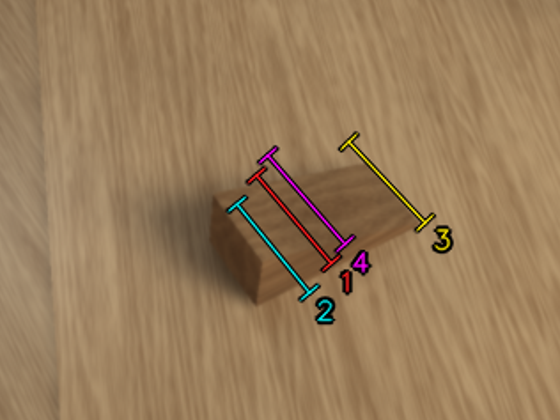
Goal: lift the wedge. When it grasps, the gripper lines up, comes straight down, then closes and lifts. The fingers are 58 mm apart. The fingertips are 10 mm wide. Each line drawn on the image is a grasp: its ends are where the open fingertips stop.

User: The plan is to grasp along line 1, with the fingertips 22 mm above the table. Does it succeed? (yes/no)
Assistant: yes
